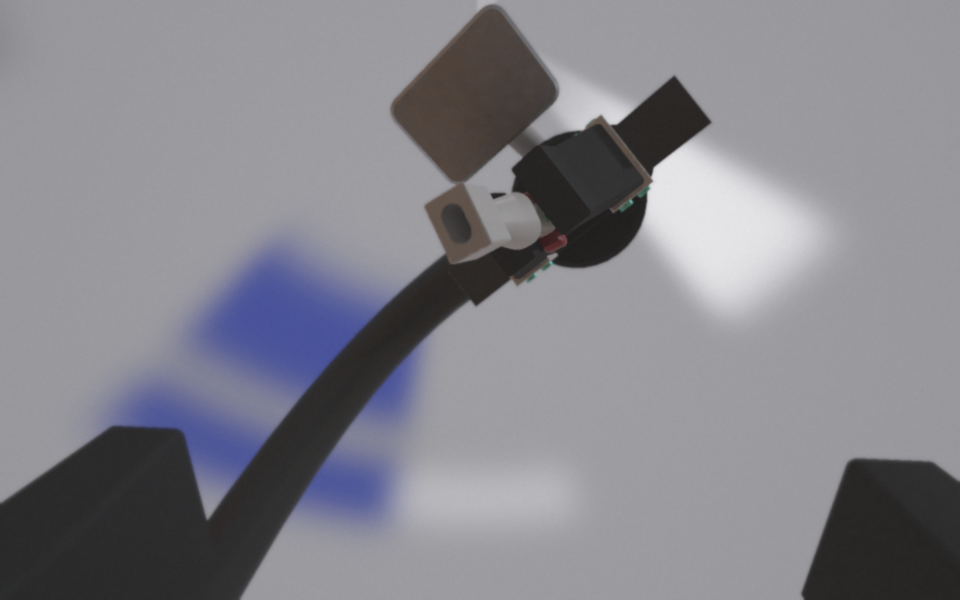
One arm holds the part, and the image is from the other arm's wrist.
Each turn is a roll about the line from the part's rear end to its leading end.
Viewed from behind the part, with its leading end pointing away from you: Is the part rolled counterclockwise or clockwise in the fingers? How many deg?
11.3 degrees counterclockwise
